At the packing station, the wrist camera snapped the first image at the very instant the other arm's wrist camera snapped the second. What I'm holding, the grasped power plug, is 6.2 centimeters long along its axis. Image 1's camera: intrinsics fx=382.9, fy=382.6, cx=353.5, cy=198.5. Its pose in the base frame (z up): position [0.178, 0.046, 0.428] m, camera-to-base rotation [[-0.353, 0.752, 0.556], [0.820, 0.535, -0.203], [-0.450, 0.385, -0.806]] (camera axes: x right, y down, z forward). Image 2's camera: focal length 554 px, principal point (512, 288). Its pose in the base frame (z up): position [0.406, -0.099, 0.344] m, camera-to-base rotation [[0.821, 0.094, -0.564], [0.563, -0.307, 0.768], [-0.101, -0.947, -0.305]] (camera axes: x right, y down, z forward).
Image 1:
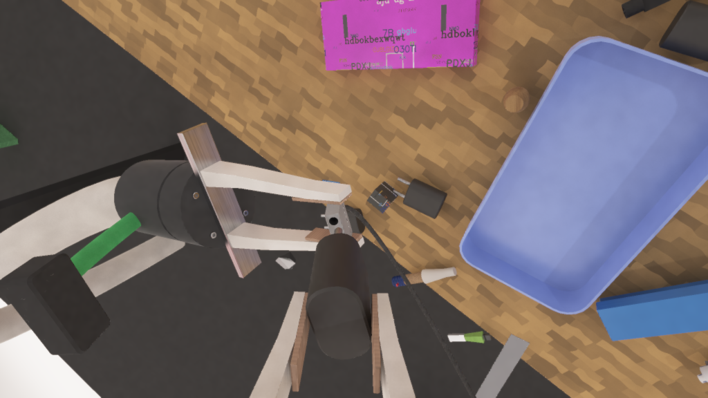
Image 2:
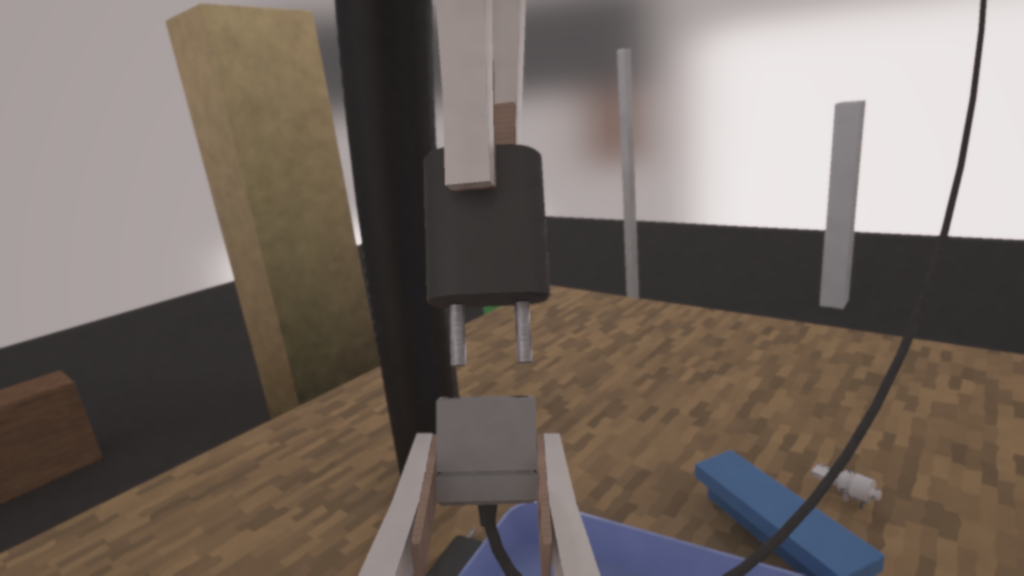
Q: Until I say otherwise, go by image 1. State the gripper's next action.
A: Swing the grasped power plug's back end 2° away from the camera, pivoting on its tip. Move the grasped power plug 3 mm left and 1 mm towards the camera. Then guide it straight in.
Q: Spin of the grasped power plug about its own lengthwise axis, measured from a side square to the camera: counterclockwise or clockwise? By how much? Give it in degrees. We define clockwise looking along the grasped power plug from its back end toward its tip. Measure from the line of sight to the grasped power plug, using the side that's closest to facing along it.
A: 18° counterclockwise
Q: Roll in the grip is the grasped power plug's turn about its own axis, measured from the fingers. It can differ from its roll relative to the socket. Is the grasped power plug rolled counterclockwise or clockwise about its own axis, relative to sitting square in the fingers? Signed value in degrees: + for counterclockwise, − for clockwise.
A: 15
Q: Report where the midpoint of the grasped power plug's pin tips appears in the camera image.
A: (343, 245)
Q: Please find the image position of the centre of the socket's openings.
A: (338, 235)
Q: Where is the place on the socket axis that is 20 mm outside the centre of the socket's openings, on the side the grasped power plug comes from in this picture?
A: (336, 255)
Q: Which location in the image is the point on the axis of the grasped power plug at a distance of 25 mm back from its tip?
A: (342, 272)
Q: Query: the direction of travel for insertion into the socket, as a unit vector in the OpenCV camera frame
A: [0.02, -0.42, 0.91]
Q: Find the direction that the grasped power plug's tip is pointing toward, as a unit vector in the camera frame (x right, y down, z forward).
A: [0.00, -0.39, 0.92]
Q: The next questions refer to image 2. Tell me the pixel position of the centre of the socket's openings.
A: (486, 397)
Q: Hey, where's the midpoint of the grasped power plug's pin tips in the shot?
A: (492, 364)
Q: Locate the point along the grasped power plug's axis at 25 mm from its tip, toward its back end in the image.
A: (488, 279)
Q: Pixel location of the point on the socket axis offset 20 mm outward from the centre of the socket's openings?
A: (485, 325)
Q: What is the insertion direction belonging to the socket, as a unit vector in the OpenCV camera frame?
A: [0.02, 0.99, -0.13]
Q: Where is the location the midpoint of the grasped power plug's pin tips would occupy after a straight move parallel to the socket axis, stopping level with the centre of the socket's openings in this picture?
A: (492, 396)
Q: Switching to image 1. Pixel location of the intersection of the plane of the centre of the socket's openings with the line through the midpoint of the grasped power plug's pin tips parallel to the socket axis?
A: (344, 237)
